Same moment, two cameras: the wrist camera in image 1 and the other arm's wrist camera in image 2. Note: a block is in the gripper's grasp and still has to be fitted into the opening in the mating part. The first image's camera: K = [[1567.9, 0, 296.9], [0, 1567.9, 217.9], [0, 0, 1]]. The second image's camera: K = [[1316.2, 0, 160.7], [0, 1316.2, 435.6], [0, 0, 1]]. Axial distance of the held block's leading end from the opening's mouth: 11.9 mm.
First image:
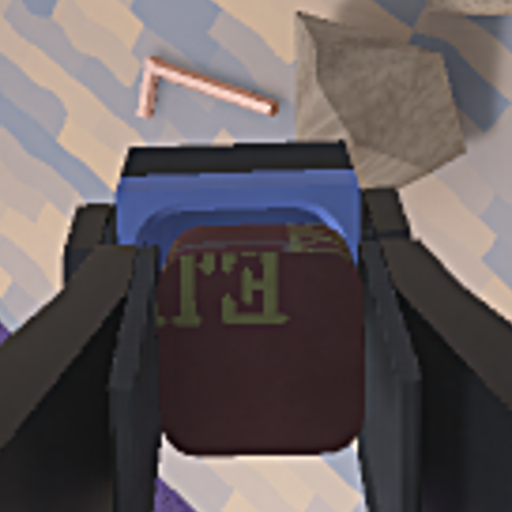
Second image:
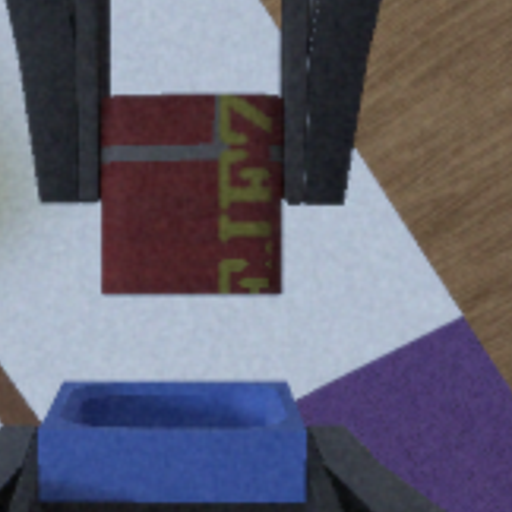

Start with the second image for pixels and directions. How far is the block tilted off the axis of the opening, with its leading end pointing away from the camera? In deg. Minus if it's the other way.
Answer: -8

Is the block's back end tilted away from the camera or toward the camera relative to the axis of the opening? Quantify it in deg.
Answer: away, 8°

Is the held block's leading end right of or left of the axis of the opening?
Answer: right

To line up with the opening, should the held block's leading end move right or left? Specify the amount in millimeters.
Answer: left, 2.1 mm

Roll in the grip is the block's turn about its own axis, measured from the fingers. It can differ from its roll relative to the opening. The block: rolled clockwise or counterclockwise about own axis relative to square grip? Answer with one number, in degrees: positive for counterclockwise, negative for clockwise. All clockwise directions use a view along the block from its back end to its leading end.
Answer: 0

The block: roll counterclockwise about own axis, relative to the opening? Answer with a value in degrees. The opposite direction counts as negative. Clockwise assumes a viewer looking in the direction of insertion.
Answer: -1

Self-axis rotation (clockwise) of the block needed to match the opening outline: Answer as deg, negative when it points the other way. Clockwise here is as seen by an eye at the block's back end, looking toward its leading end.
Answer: -1

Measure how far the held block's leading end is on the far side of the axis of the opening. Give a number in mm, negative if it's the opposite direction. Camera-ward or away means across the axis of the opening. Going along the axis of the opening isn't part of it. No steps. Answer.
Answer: +2.5
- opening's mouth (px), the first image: (241, 303)
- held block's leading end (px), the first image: (260, 314)
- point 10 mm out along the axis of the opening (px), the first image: (241, 332)
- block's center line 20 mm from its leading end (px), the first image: (261, 353)
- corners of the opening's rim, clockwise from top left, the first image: (141, 215), (334, 208), (338, 389), (151, 397)
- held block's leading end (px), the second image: (192, 295)
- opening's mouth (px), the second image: (173, 403)
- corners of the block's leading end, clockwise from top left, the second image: (98, 294), (284, 293), (275, 295), (112, 295)
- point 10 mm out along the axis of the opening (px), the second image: (174, 315)
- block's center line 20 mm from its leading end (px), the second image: (193, 113)
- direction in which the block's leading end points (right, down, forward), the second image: [0.00, 1.00, 0.10]
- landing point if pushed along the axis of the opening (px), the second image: (192, 399)
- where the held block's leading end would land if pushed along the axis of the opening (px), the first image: (258, 281)

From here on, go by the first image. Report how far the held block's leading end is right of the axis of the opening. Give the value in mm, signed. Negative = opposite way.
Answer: +2.0

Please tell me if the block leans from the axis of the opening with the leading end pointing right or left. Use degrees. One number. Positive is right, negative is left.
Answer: 0
